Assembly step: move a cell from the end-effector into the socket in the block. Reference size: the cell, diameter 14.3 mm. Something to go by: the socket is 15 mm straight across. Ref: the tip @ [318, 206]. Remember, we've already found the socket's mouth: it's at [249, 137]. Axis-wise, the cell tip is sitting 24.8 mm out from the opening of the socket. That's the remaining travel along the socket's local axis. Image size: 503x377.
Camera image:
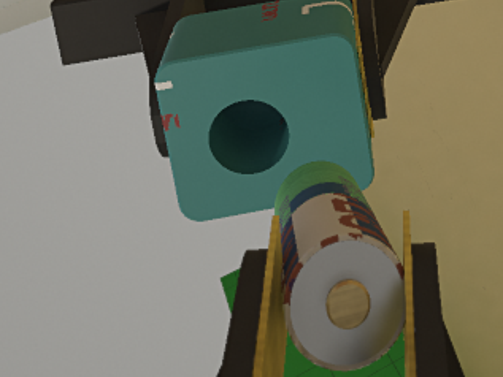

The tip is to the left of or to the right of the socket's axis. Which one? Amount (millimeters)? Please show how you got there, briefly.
Tip at [318, 206], socket at [249, 137]
Gap along the axis ≈ 24.8 mm
Pushed straight in, it lands at [319, 129]
Its miss has a component of 69.2 px to the right
Scale that way ≈ 5.35 px/mm
Offset = 69.2 / 5.35 = 12.9 mm
=> 12.9 mm right
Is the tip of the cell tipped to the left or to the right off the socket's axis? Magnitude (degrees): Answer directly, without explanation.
2° left
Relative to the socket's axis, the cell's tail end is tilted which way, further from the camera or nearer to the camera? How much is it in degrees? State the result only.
21° nearer
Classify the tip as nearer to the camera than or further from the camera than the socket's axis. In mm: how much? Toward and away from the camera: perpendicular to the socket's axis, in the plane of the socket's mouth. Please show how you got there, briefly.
Tip at [318, 206], socket at [249, 137]
Gap along the axis ≈ 24.8 mm
Pushed straight in, it lands at [319, 129]
Its miss has a component of 9.9 px nearer to the camera
Scale that way ≈ 4.96 px/mm
Offset = 9.9 / 4.96 = 2.0 mm
=> 2.0 mm nearer
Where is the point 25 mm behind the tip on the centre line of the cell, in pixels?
[330, 245]
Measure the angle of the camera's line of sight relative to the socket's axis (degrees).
29
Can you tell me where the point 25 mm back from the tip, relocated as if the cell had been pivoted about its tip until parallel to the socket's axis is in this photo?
[317, 313]
